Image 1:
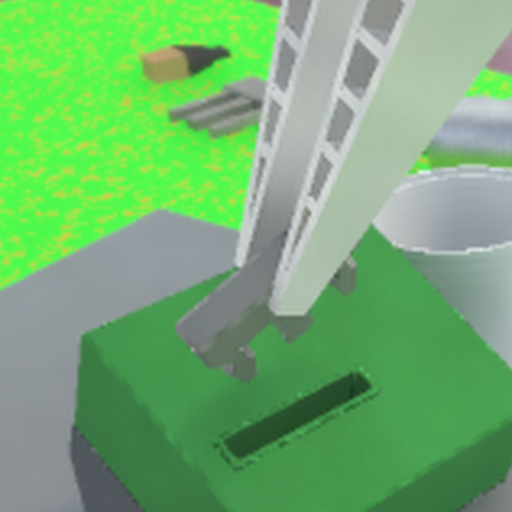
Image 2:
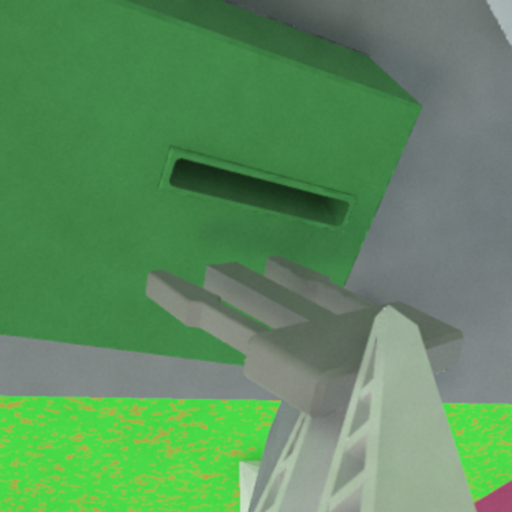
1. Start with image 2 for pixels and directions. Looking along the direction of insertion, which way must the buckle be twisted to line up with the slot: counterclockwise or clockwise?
clockwise
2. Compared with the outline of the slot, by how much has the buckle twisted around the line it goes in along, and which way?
Anticlockwise, 5°.
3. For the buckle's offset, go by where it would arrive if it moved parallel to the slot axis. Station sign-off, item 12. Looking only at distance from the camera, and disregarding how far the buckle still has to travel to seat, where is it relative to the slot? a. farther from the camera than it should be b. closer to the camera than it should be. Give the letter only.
a
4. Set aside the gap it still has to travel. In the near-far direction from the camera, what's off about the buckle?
It's too far from the camera.
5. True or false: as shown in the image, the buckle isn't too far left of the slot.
False
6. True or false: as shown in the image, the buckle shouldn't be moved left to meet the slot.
True
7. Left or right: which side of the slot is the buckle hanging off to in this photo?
left
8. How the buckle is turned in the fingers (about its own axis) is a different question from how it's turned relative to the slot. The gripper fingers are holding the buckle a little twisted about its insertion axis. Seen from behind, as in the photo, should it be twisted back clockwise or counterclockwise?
Clockwise
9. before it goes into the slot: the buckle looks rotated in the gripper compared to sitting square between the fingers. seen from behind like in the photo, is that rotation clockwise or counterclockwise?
counterclockwise
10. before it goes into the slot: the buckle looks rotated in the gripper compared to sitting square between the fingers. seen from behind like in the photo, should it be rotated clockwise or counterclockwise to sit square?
clockwise
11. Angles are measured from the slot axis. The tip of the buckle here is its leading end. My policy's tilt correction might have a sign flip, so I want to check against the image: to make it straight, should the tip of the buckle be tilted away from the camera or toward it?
The tip should be tilted away from the camera.
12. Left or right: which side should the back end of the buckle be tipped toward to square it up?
Left
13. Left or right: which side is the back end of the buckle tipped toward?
Right
